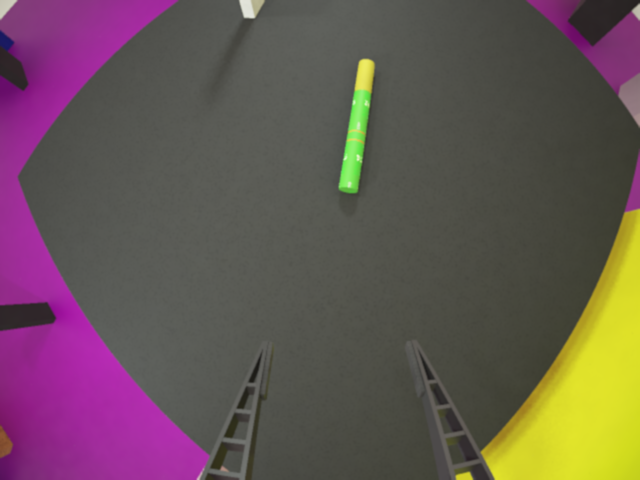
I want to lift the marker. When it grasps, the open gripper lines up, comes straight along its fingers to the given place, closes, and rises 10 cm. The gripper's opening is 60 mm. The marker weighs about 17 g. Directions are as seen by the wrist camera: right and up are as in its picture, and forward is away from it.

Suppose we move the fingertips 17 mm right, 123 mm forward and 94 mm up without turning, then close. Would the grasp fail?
No

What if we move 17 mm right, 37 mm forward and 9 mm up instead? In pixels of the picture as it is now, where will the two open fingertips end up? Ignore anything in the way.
[313, 308] and [416, 306]

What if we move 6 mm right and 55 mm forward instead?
[296, 315] and [391, 314]
